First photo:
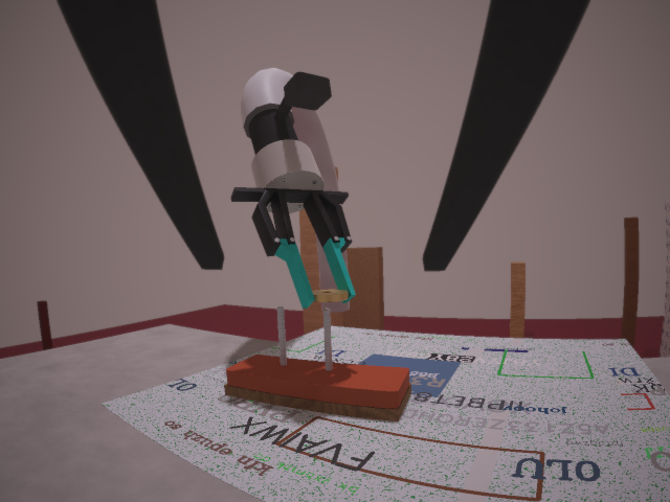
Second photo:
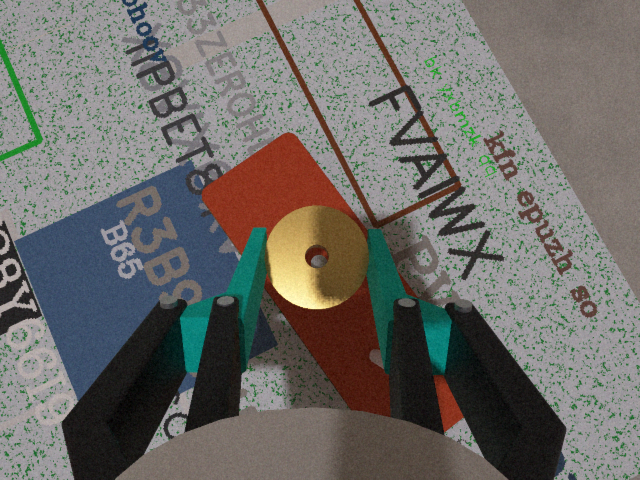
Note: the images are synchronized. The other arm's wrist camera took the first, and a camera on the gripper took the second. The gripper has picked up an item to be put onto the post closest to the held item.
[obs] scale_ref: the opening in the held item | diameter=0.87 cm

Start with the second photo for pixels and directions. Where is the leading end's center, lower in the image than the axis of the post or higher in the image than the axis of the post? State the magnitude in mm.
higher, 0.5 mm

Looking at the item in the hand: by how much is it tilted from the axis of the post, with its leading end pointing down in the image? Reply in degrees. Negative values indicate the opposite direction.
0
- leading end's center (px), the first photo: [327, 299]
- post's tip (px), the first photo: [326, 308]
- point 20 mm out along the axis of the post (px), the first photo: [325, 286]
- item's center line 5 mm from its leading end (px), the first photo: [327, 293]
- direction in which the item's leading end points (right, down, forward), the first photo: [0.03, 1.00, 0.02]
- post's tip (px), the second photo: [319, 262]
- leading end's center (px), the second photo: [316, 258]
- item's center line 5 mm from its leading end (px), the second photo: [316, 256]
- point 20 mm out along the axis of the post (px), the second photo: [319, 256]
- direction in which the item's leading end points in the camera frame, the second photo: [-0.01, 0.16, 0.99]
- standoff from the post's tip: 8.8 mm
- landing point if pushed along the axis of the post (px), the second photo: [316, 261]
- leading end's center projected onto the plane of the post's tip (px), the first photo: [327, 308]
